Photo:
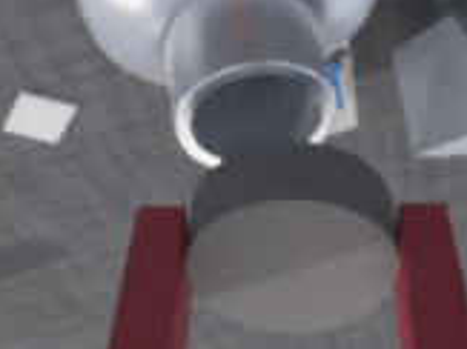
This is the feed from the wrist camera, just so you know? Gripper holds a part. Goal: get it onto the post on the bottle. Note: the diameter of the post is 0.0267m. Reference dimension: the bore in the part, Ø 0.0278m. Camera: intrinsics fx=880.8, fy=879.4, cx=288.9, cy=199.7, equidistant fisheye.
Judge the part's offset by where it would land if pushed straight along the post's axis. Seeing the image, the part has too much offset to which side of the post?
The right

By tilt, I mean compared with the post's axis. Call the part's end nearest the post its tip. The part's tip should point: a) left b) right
a

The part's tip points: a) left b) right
b

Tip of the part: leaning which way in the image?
Right

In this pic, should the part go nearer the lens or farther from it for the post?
Nearer

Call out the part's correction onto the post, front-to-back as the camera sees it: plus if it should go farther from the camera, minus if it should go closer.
-7.2 mm

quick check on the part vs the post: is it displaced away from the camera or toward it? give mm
away from the camera, 7.2 mm

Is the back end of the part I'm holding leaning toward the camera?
Yes.
